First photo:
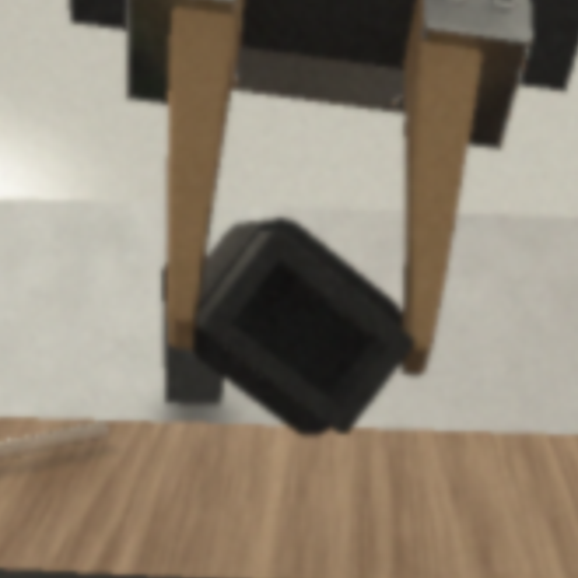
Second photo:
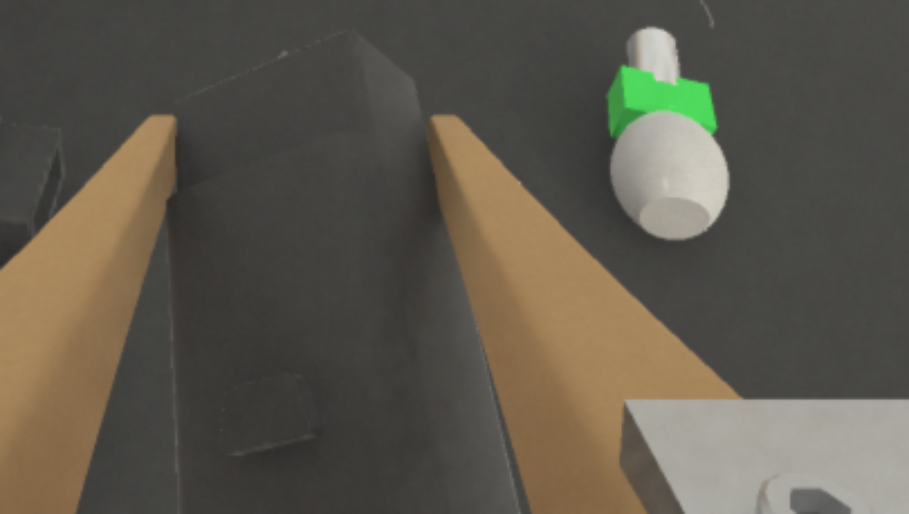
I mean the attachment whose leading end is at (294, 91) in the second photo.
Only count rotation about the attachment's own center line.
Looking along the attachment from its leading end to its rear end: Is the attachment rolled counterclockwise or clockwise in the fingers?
Clockwise
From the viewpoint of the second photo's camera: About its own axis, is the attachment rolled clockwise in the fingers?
No
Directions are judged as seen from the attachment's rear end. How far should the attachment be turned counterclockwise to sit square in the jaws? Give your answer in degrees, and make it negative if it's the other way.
-31
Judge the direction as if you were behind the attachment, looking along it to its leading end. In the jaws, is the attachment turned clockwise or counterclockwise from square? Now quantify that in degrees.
Counterclockwise, 31°
